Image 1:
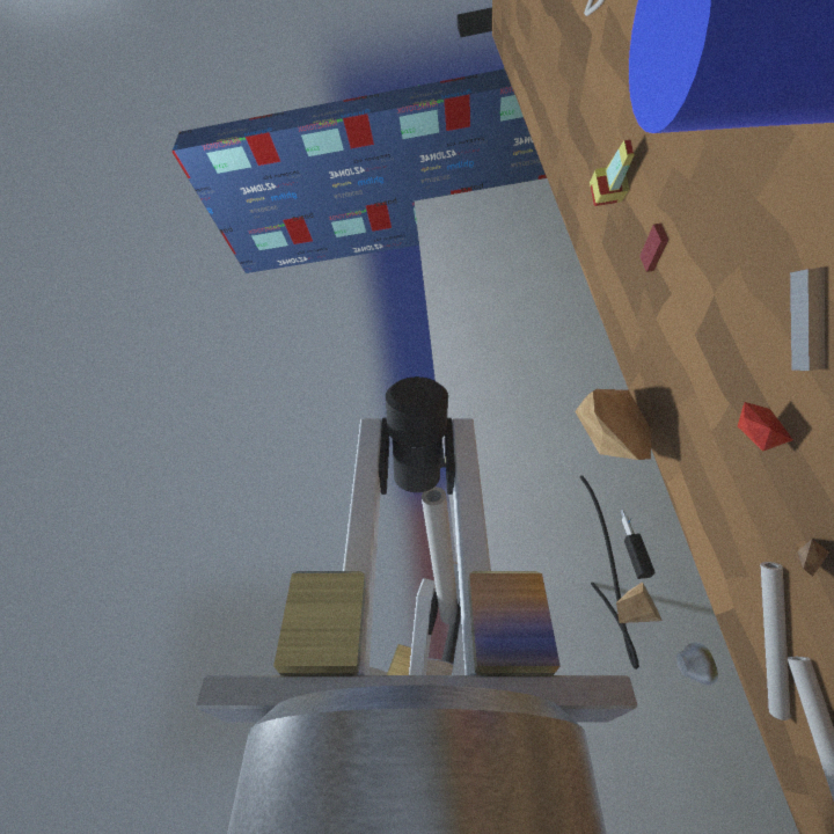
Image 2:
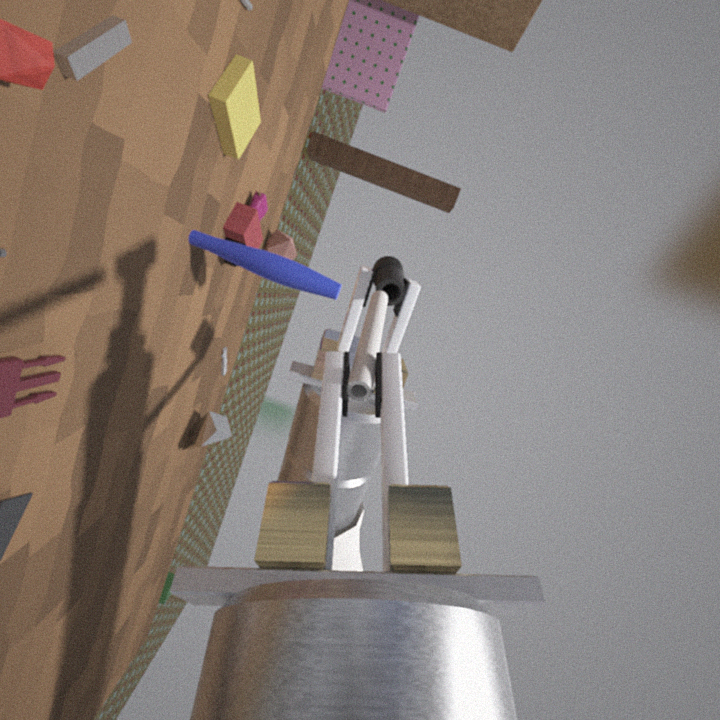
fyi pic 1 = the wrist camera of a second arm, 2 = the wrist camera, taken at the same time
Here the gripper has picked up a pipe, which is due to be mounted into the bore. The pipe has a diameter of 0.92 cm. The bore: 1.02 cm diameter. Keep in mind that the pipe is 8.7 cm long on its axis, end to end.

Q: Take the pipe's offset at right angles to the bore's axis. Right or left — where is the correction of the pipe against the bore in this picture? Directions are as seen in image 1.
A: Left
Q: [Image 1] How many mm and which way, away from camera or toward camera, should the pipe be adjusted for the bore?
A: 1.5 mm away from the camera.
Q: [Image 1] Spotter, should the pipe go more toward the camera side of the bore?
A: No
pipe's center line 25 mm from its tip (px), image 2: (375,317)
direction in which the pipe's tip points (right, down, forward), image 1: [-0.11, -0.78, -0.61]
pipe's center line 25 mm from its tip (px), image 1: (439,537)
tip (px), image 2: (379,298)
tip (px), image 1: (433,495)
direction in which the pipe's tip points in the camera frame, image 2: [0.13, -0.52, 0.85]
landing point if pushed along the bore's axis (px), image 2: (379,292)
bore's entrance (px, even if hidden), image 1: (417,475)
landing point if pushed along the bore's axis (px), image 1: (434,478)
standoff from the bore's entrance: 9.0 mm
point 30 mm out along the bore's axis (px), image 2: (393,316)
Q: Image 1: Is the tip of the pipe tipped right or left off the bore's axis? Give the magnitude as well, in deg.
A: 6 degrees left
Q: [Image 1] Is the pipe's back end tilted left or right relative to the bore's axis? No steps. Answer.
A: right
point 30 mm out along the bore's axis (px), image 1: (417,528)
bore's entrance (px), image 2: (390,292)
